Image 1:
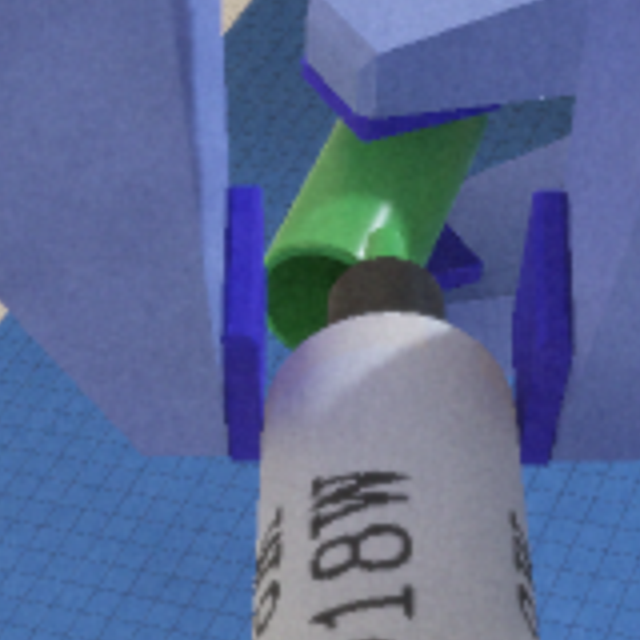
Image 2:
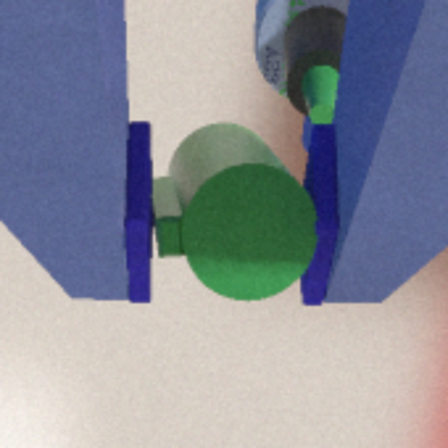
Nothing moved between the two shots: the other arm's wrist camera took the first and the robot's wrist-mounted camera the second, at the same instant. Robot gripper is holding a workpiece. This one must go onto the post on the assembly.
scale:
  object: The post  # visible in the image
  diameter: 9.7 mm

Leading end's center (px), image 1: [323, 308]
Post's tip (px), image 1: [384, 243]
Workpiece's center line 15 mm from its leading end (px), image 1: [374, 205]
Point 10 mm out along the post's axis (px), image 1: [382, 179]
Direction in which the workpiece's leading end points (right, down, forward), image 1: [-0.30, 0.77, -0.57]
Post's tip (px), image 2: [322, 115]
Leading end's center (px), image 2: [221, 179]
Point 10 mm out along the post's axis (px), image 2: [323, 152]
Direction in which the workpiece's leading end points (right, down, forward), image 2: [-0.05, -0.42, 0.91]
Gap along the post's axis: 8.8 mm
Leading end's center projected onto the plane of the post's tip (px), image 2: [225, 147]
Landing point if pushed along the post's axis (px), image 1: [322, 366]
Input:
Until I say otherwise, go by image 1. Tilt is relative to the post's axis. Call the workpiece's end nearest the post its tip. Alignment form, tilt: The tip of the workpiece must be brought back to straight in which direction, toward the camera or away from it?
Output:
The tip must be brought back 6° toward the camera.
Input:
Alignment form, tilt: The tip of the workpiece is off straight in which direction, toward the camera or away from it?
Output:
The tip is off straight by 6° away from the camera.
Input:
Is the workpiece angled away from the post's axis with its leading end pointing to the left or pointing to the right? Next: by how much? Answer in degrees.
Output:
17° left
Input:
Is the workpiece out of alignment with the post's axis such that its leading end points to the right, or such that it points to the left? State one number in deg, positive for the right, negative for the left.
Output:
-17
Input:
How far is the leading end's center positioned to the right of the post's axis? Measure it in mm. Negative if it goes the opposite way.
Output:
-5.0
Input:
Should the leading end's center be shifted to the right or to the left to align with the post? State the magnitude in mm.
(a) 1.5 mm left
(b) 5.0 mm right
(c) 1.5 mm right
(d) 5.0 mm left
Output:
b
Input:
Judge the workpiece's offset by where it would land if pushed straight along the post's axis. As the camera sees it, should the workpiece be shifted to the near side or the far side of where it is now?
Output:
the near side
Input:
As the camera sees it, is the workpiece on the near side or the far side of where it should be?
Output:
the far side
